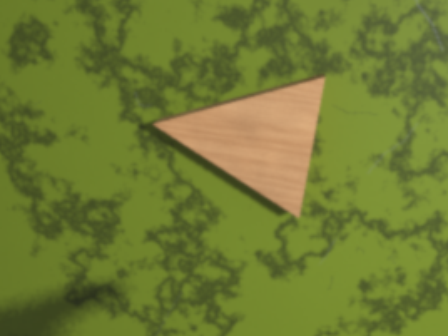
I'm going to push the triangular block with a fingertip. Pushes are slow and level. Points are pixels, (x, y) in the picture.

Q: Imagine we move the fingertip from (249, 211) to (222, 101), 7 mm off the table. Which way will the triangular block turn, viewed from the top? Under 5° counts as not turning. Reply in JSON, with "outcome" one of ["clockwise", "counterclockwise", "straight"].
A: {"outcome": "clockwise"}
